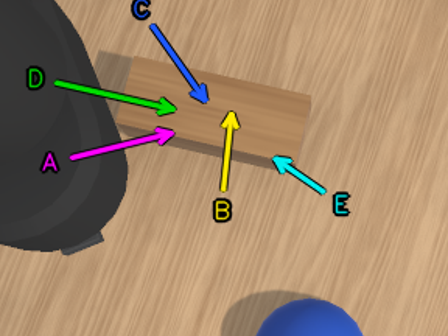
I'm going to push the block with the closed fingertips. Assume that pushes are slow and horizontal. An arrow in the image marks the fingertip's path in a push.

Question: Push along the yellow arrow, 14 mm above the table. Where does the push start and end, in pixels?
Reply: From [223, 189] to [231, 114]

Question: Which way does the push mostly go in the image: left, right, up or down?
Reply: up

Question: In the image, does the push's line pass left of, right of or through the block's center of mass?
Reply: Right of it

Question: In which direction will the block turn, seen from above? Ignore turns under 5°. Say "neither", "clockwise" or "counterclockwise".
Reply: counterclockwise
